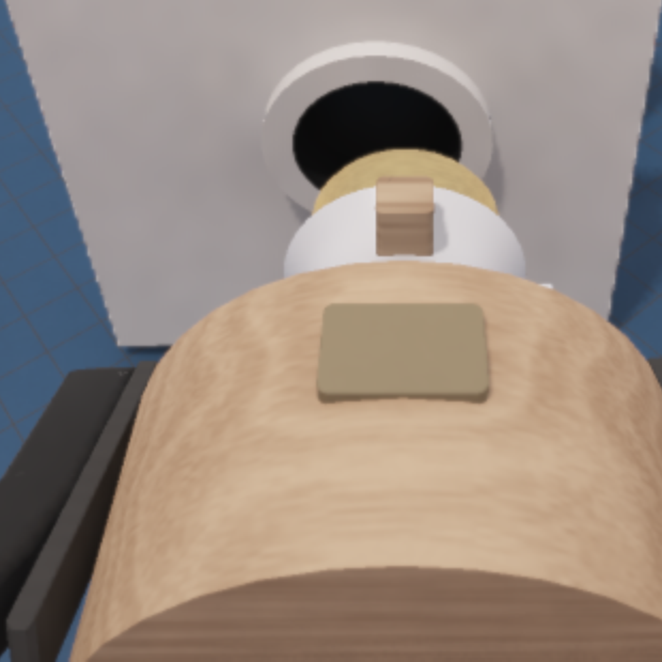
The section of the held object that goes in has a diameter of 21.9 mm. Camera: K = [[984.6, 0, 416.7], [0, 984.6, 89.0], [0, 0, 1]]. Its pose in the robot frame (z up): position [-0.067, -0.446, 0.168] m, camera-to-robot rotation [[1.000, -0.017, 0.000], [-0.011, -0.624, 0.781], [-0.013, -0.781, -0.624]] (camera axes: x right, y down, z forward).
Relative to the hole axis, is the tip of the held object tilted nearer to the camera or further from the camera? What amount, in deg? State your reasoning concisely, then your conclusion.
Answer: If it were straight, the held object would be seen about 46° from end-on
It's seen about 41° from end-on
Its rear end leans 46 - 41 = 5° nearer to the camera, so its tip points further from the camera
Answer: Further, 5°

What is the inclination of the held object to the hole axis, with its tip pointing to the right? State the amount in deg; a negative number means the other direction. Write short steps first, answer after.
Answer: Tip at [405, 219]
30 mm back along its center line: [404, 434]
If it were straight, that would be at [405, 450]
The difference has a component of 2.3 px to the left
At about 10.68 px/mm, that's 2.3 / 10.68 = 0.2 mm
Its rear end leans asin(0.2 / 30) = 0° that way
Answer: 0

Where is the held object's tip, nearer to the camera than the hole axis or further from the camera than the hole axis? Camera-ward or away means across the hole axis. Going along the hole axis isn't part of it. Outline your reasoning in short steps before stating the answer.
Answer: Tip at [405, 219], hole at [377, 148]
Gap along the axis ≈ 15.9 mm
Pushed straight in, it lands at [405, 131]
Its miss has a component of 17.3 px nearer to the camera
Scale that way ≈ 5.69 px/mm
Offset = 17.3 / 5.69 = 3.0 mm
Answer: Nearer

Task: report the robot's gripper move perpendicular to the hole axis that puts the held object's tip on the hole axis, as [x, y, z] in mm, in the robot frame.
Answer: [-3.8, 0.0, -2.9]

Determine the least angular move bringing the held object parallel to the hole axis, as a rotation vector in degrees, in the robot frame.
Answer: [5, 0, 0]

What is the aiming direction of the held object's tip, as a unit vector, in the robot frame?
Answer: [0.00, 1.00, -0.08]

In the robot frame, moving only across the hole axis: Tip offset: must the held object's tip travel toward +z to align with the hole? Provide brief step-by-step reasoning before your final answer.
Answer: Move to the right ≈ -3.6 mm, along [1.00, 0.00, -0.04]
Move further from the camera ≈ 3.0 mm, along [-0.04, 0.00, -1.00]
z: -3.6 × -0.04 + 3.0 × -1.0 = -2.9 mm
Answer: No

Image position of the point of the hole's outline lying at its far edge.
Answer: [377, 207]

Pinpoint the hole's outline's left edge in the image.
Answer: [292, 146]

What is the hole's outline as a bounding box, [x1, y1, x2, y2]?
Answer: [292, 81, 461, 207]

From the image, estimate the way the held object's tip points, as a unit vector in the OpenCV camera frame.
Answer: [-0.01, -0.56, 0.83]

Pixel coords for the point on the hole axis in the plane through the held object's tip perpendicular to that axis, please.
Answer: [374, 236]
